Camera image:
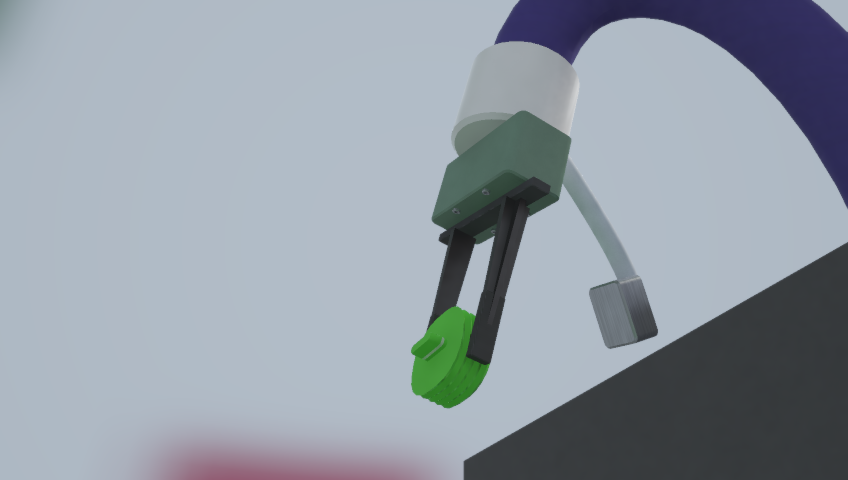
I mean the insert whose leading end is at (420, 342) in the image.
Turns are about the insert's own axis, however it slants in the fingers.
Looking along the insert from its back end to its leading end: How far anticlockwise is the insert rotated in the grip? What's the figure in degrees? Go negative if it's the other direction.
-17

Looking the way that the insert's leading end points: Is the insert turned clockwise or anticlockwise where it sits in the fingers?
clockwise

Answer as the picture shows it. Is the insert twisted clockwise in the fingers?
no
